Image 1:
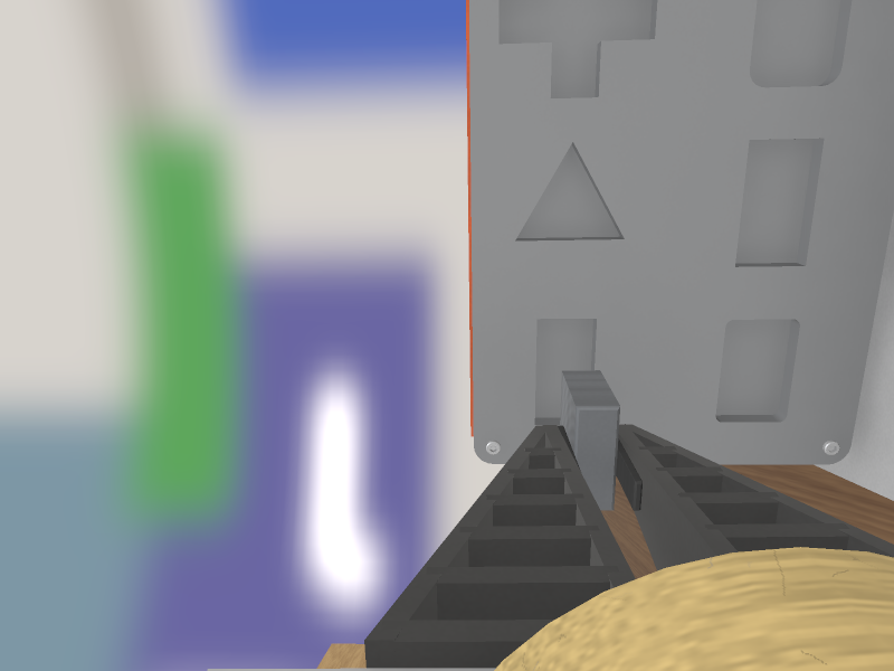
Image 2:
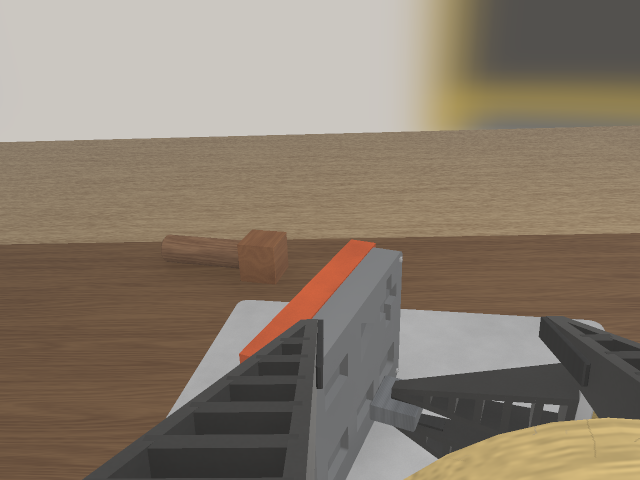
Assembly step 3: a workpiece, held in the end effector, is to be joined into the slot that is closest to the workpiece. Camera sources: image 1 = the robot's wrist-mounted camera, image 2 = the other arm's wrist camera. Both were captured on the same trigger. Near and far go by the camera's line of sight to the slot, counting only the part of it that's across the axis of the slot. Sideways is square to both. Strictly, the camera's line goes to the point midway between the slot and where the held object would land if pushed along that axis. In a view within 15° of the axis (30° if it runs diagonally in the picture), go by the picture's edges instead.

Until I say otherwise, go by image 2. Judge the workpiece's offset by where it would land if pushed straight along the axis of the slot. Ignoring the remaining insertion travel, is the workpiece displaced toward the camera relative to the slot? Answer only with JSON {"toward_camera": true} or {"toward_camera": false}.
{"toward_camera": true}
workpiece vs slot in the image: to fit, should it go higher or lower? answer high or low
high
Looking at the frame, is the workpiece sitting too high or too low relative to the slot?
Too low
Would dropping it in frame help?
No
